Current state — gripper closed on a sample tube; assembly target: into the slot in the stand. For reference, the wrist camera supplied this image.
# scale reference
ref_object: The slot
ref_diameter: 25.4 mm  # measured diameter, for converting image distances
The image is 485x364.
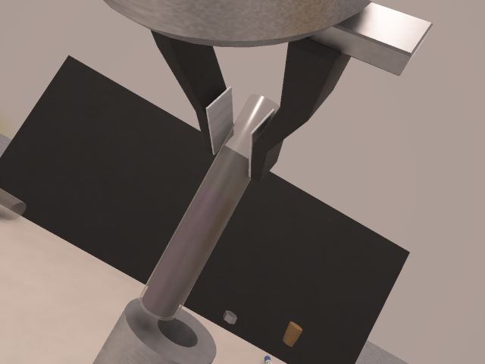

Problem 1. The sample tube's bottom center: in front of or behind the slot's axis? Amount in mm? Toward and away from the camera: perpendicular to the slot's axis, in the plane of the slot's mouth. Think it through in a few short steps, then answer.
Bottom at [157, 308], slot at [177, 331]
Gap along the axis ≈ 7.6 mm
Pushed straight in, it lands at [150, 320]
Its miss has a component of 5.2 px toward the viewer
Scale that way ≈ 0.91 px/mm
Offset = 5.2 / 0.91 = 5.7 mm
Final answer: In front, 5.7 mm

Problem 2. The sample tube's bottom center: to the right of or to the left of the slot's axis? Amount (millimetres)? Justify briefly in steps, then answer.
Bottom at [157, 308], slot at [177, 331]
Gap along the axis ≈ 7.6 mm
Pushed straight in, it lands at [150, 320]
Its miss has a component of 29.3 px to the left
Scale that way ≈ 1.82 px/mm
Offset = 29.3 / 1.82 = 16.1 mm
Final answer: Left, 16.1 mm

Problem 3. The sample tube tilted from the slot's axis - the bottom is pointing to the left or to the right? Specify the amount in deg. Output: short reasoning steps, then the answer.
Bottom at [157, 308]
50 mm back along its center line: [201, 226]
If it were straight, that would be at [203, 227]
The difference has a component of 2.1 px to the left
At about 1.8 px/mm, that's 2.1 / 1.8 = 1.2 mm
Its top leans asin(1.2 / 50) = 1° that way, so its bottom points to the right
Final answer: Right, 1°

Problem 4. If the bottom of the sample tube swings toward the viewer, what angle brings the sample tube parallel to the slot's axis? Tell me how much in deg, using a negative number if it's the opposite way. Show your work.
If it were straight, the sample tube would be seen about 66° from end-on
It's seen about 65° from end-on
Its top leans 66 - 65 = 1° toward the viewer, so its bottom points away from the viewer
Final answer: 1

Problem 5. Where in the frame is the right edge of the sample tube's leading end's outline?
[174, 317]

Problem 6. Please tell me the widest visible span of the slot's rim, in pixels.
45 px

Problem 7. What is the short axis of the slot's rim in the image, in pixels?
22 px

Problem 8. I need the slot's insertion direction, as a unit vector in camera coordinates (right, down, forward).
[-0.49, 0.87, -0.09]

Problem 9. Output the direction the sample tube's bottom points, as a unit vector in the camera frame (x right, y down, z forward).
[-0.47, 0.88, -0.06]

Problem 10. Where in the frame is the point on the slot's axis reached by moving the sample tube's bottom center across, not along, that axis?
[184, 318]

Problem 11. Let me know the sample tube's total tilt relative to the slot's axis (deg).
2°
